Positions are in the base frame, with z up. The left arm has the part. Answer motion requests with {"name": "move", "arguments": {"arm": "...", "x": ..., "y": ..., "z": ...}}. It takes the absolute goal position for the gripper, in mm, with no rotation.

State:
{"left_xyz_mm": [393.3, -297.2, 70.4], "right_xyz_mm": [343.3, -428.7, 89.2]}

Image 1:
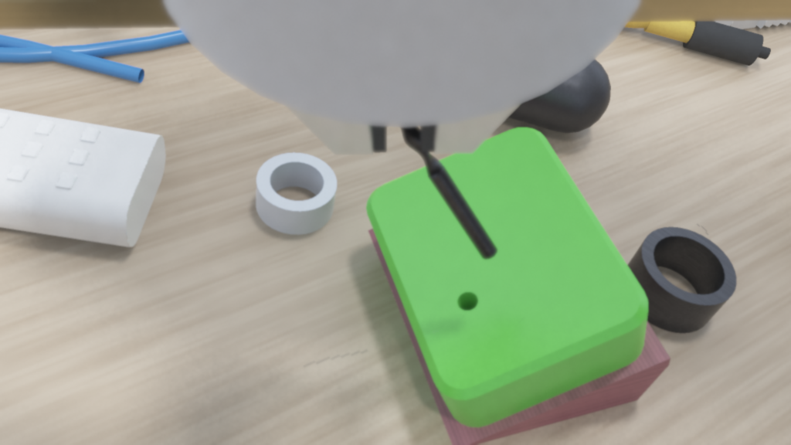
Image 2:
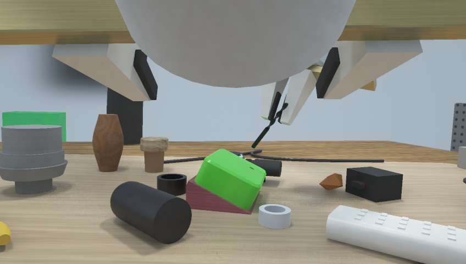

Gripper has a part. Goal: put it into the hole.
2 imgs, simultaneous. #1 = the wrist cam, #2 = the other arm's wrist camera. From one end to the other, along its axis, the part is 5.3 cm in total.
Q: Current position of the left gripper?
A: [393.3, -297.2, 70.4]
